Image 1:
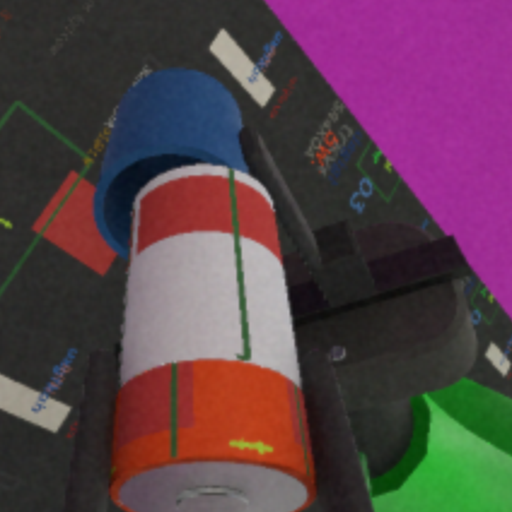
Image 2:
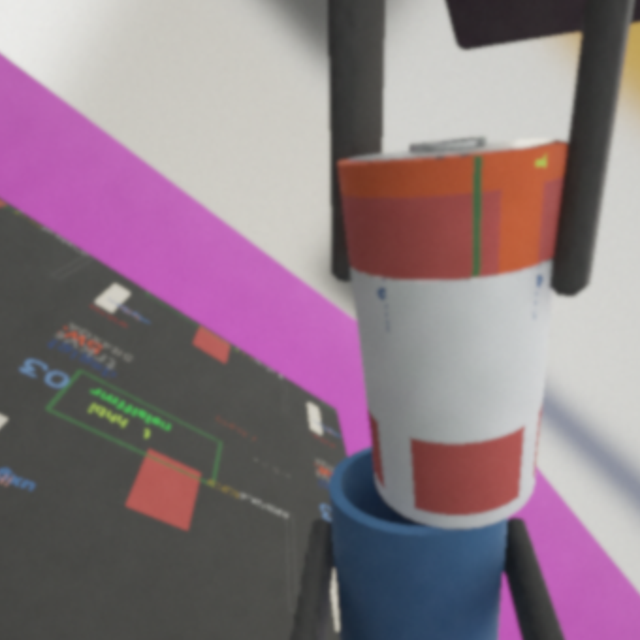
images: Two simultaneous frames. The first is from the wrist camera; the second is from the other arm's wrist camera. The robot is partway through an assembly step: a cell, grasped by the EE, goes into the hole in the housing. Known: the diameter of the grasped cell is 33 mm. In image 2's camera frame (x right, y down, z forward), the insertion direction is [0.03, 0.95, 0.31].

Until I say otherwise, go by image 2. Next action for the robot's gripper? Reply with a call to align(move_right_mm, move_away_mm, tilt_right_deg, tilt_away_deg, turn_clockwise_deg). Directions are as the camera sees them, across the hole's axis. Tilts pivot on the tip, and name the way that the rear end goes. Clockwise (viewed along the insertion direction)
align(-7.4, 0.9, 2, 10, 0)
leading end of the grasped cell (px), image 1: [202, 215]
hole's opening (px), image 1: [172, 213]
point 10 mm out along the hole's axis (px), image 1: [170, 239]
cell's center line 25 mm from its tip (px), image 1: [205, 305]
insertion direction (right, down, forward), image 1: [0.05, -0.55, 0.83]
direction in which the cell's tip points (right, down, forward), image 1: [0.02, -0.70, 0.72]
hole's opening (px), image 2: [417, 478]
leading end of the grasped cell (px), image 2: [452, 469]
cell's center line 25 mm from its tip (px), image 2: [450, 365]
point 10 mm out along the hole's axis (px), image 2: [417, 436]
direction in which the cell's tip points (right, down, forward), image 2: [0.09, 0.88, 0.47]
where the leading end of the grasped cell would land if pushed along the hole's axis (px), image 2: [451, 482]
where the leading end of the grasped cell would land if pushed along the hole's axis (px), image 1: [202, 208]
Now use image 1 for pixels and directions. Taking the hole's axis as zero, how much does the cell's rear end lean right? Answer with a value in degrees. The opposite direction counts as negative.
2
